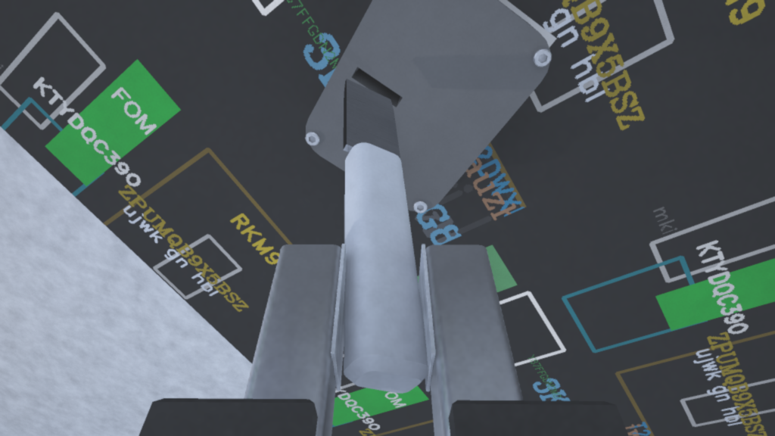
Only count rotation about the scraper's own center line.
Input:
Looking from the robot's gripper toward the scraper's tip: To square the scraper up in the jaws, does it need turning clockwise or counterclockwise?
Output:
Counterclockwise
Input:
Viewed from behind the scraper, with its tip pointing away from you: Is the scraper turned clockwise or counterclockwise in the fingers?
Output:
Clockwise
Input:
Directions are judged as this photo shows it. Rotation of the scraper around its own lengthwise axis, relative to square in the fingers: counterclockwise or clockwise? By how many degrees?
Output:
29° clockwise
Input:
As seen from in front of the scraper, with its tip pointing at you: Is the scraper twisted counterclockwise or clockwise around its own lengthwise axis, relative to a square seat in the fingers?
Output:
Counterclockwise
